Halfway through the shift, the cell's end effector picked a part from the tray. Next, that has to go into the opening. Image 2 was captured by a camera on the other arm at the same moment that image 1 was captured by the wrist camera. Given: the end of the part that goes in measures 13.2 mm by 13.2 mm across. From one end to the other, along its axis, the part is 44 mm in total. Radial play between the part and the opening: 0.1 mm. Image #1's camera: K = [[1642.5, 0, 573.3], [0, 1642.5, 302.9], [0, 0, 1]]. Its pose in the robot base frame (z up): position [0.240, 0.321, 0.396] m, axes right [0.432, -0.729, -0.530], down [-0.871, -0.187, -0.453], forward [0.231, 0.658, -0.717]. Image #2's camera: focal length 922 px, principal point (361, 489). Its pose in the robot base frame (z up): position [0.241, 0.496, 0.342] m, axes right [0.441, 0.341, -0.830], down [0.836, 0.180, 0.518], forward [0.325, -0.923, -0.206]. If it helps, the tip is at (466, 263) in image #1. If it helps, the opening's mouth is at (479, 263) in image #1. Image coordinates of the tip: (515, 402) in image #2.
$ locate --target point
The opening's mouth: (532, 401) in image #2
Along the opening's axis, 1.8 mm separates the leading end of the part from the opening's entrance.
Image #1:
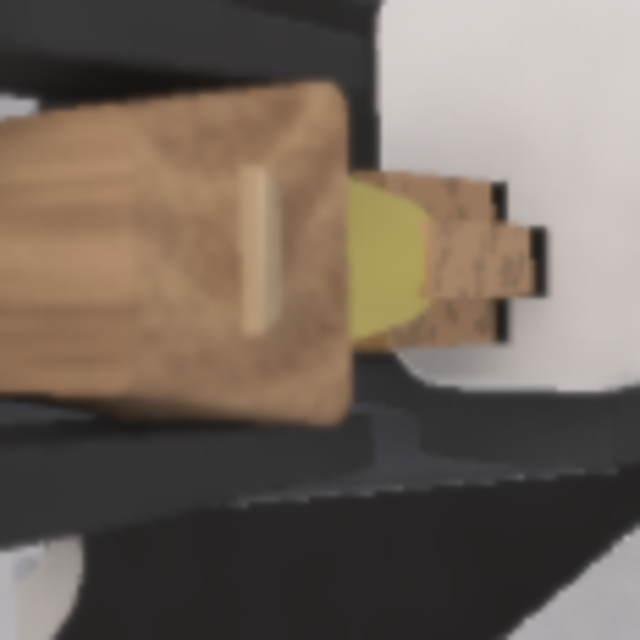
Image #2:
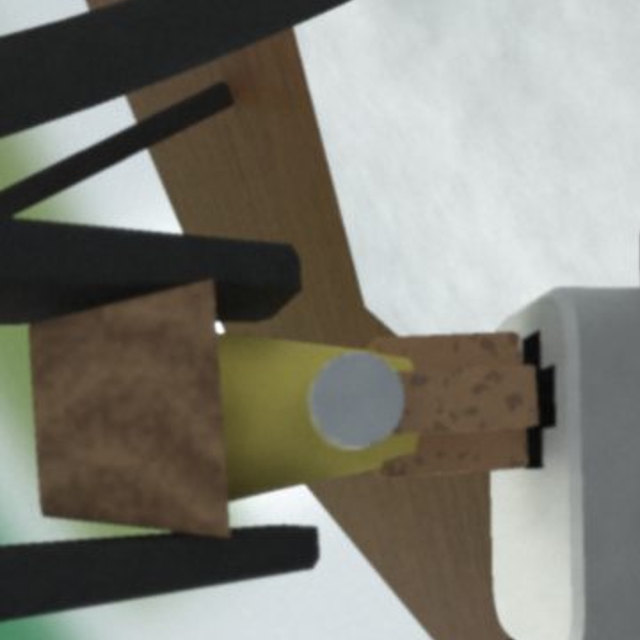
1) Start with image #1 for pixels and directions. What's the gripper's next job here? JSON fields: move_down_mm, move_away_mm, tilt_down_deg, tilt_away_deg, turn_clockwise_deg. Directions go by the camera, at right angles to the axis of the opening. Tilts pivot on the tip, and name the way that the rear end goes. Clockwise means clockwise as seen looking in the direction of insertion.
{"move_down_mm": 0.1, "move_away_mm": 0.0, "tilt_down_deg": 2, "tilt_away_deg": -1, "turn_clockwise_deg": 1}
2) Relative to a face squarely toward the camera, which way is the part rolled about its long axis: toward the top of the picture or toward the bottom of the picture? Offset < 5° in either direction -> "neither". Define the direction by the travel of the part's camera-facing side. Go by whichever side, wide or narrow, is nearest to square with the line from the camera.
neither
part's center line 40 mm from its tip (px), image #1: (85, 254)
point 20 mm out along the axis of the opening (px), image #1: (323, 271)
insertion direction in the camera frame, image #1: [0.51, -0.05, 0.86]
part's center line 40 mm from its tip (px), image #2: (98, 424)
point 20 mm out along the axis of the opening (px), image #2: (331, 404)
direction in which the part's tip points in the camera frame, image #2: [0.99, -0.07, 0.15]
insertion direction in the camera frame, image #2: [0.99, -0.02, 0.14]
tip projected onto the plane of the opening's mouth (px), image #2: (532, 402)
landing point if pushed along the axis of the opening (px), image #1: (478, 262)
